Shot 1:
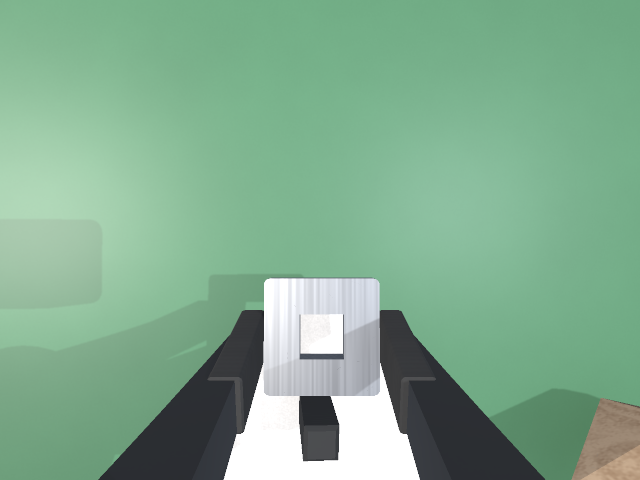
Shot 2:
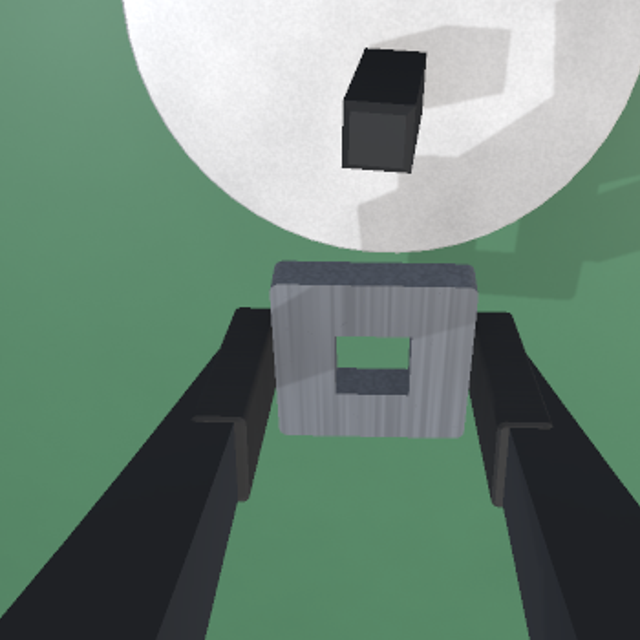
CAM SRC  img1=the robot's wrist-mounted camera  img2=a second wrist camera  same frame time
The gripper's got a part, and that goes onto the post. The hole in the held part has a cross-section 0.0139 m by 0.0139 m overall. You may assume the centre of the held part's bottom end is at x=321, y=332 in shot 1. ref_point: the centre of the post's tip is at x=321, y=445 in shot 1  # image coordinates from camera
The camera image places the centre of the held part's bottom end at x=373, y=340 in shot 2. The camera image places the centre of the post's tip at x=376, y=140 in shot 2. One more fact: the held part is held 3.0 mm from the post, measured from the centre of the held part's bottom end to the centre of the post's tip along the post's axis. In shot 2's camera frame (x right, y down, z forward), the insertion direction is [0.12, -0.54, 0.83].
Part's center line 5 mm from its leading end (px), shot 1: x=321, y=335
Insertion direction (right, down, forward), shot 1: [-0.10, -0.02, 0.99]
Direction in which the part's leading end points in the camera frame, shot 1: [0.00, 0.04, 1.00]
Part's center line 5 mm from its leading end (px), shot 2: x=372, y=357
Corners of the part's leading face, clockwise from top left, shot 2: x=273, y=259, x=475, y=263, x=460, y=411, x=283, y=408
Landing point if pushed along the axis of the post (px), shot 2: x=374, y=331
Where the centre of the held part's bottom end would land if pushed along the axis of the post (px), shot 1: x=320, y=330
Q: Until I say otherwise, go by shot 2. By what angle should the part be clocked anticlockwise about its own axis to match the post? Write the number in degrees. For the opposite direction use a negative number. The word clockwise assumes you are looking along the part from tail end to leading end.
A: -1.3
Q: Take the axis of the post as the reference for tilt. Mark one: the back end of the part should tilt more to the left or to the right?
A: left
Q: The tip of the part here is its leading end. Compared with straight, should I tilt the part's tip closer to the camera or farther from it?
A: Farther from the camera.
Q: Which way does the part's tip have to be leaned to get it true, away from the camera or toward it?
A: Away
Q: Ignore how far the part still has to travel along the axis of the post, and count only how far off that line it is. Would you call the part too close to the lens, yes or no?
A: No
